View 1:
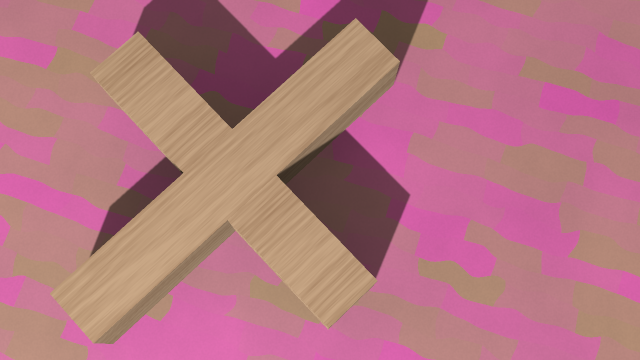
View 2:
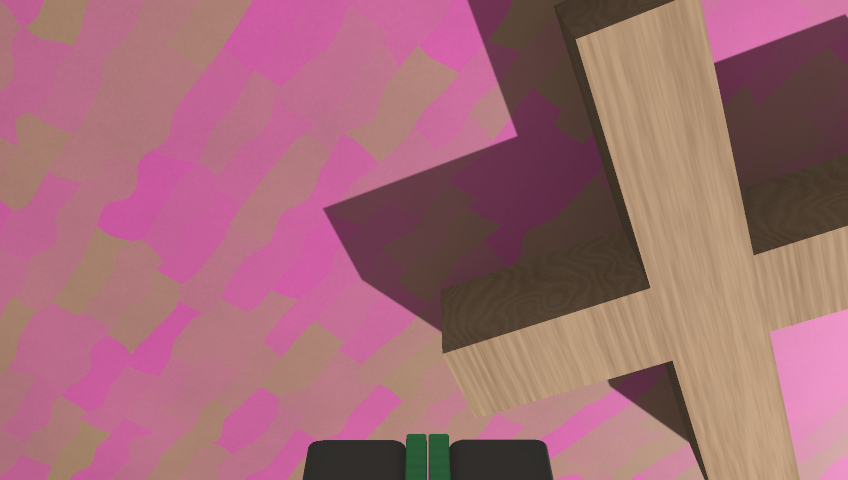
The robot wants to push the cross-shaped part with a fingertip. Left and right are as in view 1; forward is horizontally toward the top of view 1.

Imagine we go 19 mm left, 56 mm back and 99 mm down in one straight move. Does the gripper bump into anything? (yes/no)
yes
